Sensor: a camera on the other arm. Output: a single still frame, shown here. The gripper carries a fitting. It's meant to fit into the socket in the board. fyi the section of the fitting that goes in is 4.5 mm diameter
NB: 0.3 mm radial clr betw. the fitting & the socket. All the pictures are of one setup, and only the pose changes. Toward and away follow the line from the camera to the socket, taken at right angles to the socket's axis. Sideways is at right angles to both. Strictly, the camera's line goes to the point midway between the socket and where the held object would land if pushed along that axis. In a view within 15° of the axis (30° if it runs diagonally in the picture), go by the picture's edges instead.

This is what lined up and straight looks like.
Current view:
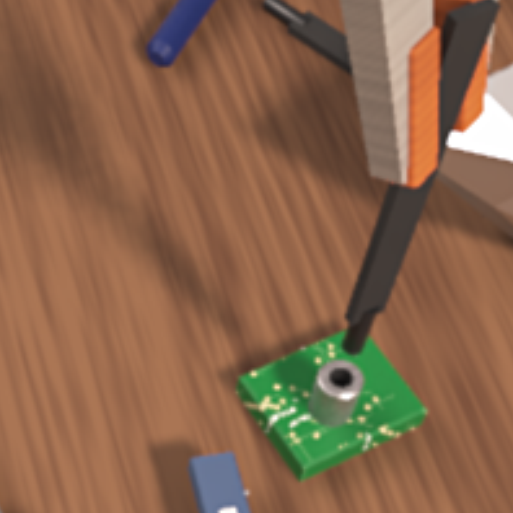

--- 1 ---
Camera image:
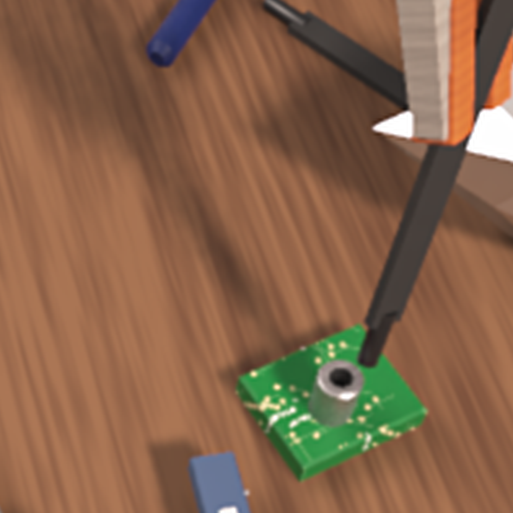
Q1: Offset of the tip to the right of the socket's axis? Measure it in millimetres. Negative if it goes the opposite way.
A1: 3.7
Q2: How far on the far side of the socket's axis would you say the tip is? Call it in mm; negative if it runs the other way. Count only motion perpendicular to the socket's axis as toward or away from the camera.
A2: 4.2

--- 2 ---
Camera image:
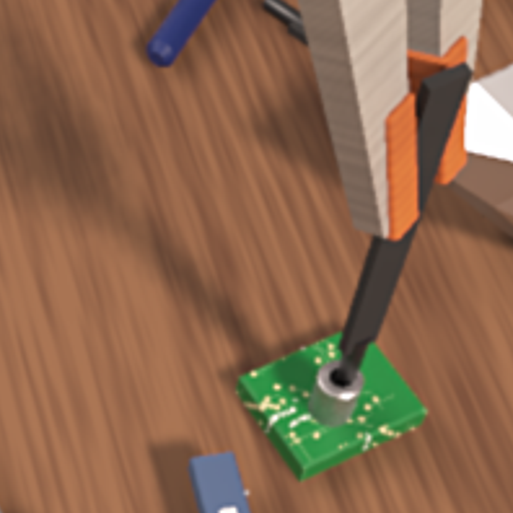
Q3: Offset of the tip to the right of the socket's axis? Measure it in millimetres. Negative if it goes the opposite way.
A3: 0.8
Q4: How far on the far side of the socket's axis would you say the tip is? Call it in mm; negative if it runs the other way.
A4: 0.8

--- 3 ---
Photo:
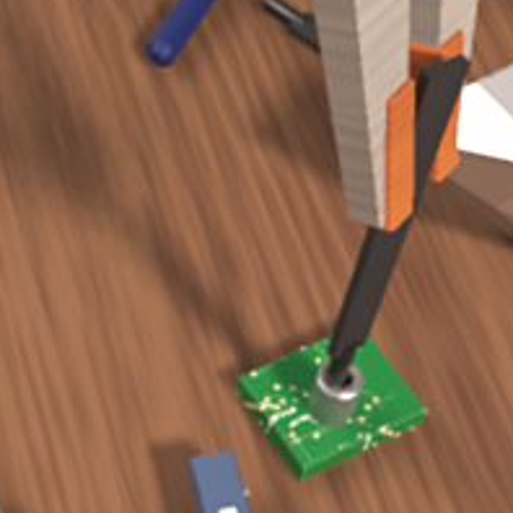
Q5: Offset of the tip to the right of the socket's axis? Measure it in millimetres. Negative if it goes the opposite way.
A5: -1.1
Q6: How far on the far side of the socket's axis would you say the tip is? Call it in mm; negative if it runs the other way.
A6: -0.9

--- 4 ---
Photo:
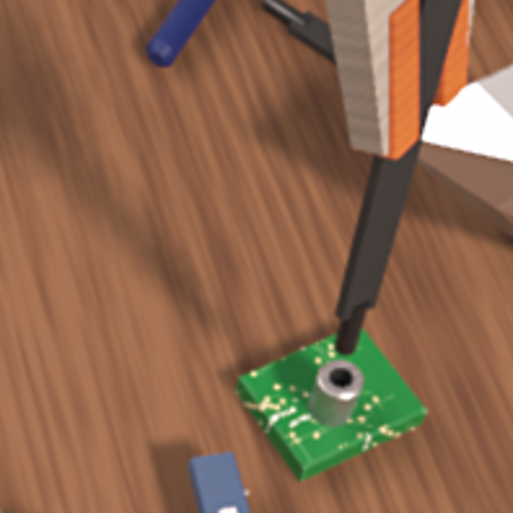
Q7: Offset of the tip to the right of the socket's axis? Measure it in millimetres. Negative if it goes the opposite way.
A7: -1.3
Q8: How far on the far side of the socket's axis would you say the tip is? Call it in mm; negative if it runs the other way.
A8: -2.5
